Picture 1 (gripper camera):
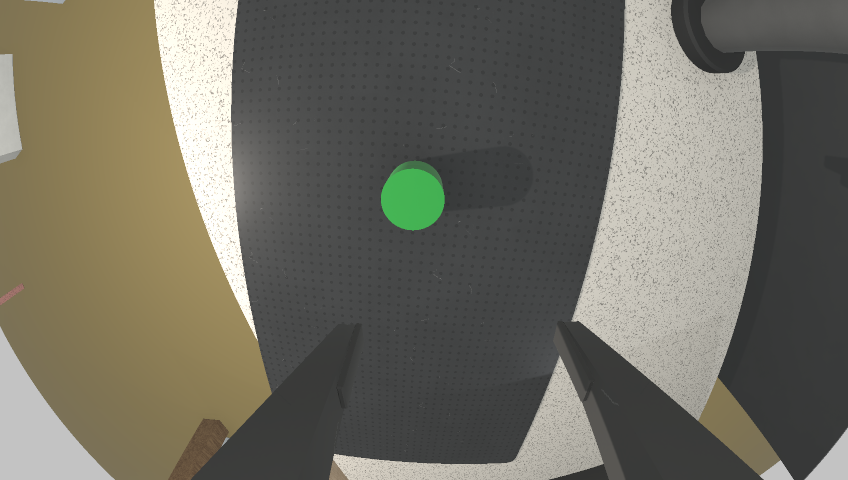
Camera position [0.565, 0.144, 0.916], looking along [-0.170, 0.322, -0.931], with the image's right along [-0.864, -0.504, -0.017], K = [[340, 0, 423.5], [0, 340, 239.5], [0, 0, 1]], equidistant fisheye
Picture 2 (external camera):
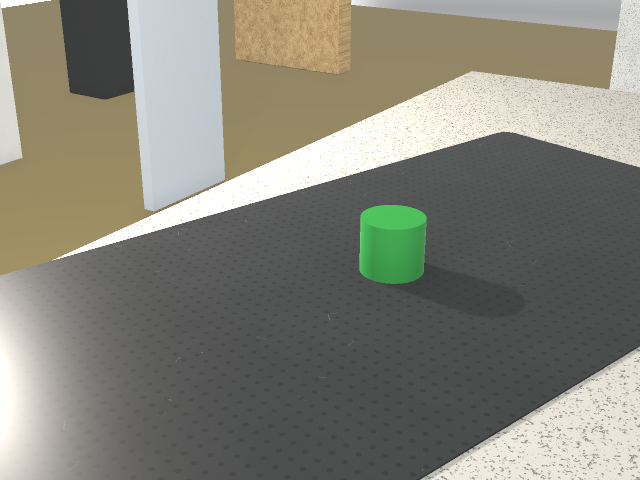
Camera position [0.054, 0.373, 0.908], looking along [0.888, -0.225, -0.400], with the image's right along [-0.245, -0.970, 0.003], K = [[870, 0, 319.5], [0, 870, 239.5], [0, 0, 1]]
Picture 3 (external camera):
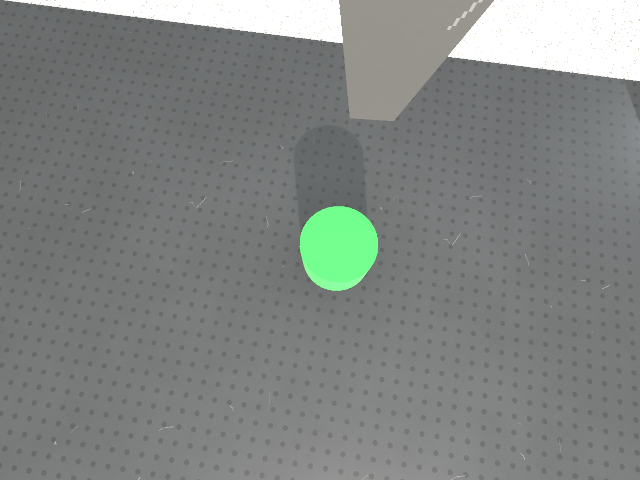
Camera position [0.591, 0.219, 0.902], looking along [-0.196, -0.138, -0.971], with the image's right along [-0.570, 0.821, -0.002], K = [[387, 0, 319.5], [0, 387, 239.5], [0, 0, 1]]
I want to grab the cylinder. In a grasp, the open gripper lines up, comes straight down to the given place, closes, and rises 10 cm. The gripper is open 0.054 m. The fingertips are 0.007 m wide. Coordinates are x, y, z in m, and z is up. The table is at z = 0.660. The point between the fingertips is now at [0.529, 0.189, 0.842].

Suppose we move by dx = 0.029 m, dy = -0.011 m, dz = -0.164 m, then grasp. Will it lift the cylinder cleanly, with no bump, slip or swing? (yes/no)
no
